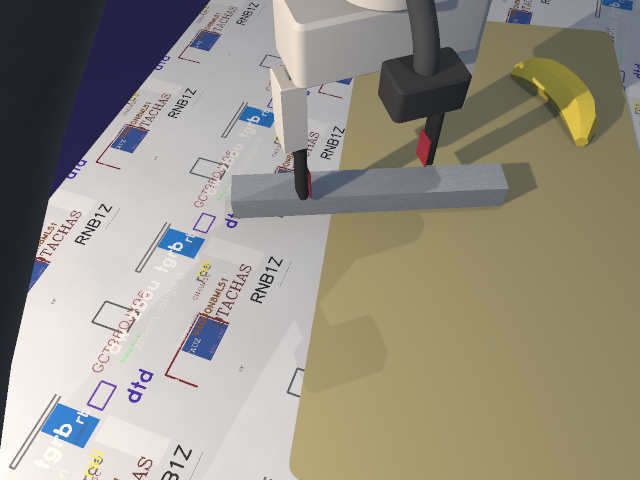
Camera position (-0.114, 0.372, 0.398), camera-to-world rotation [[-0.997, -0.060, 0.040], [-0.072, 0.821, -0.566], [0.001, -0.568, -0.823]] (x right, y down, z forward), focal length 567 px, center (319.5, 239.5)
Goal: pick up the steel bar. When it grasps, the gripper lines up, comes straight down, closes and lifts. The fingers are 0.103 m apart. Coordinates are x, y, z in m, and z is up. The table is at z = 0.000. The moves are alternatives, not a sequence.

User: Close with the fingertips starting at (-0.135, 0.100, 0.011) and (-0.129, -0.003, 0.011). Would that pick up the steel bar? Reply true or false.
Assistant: true

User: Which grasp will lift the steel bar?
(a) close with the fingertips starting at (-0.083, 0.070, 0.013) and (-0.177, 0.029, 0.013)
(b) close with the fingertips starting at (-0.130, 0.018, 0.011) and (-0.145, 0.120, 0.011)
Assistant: (b)

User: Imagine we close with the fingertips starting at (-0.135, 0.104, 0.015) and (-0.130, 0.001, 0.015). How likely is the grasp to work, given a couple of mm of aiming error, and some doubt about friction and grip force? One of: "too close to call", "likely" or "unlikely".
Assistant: too close to call

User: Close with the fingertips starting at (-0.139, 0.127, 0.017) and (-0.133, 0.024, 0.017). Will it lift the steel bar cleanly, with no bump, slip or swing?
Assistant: Yes.

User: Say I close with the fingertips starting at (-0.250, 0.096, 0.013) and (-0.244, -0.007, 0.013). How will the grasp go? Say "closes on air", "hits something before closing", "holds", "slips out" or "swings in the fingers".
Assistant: swings in the fingers

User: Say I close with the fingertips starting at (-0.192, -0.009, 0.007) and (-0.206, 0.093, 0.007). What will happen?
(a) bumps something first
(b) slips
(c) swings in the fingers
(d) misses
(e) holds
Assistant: c

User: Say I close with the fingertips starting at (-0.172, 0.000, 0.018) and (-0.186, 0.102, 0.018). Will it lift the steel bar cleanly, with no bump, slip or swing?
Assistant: No.
